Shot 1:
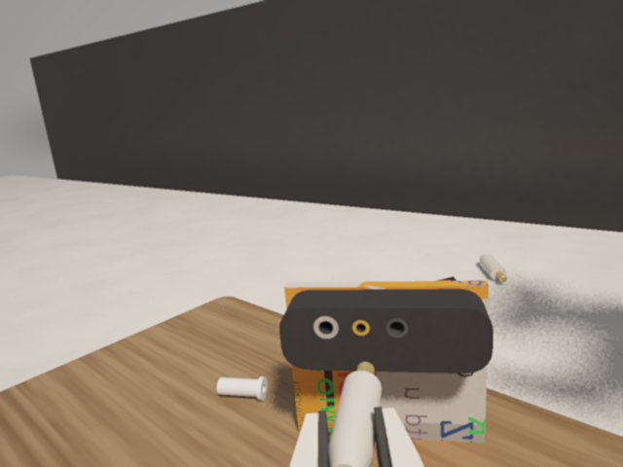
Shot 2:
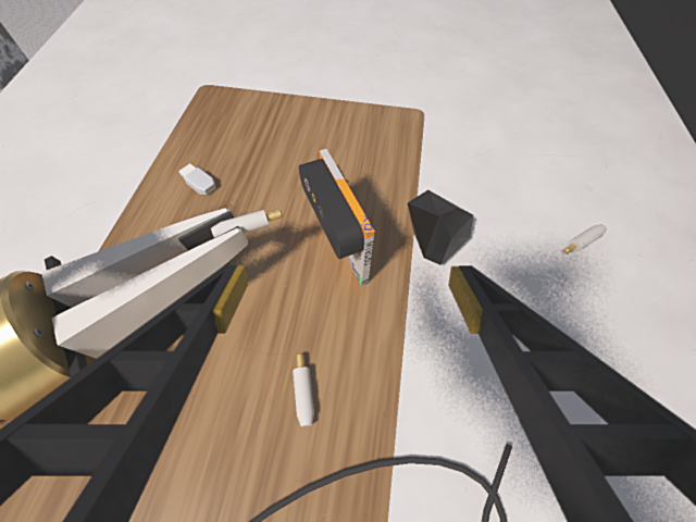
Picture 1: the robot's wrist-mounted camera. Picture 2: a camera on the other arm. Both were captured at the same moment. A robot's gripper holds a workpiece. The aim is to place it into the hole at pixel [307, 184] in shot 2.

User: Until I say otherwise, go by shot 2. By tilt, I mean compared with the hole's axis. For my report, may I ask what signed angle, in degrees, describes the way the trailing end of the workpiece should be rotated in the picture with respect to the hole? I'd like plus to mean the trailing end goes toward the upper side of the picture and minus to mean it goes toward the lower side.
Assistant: -1.9°
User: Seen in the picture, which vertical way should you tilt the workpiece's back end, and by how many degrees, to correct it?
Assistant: Down, 1.9°
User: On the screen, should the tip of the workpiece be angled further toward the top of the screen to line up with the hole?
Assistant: Yes
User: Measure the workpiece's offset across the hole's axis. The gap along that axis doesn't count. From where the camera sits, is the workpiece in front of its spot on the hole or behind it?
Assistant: in front
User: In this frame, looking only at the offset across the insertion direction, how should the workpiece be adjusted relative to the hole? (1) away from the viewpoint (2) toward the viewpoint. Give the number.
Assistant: 1
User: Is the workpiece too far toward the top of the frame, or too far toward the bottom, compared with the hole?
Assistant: Too far toward the bottom
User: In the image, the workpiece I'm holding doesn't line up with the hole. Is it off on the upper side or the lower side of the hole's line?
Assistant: lower
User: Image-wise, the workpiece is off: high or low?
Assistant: Low
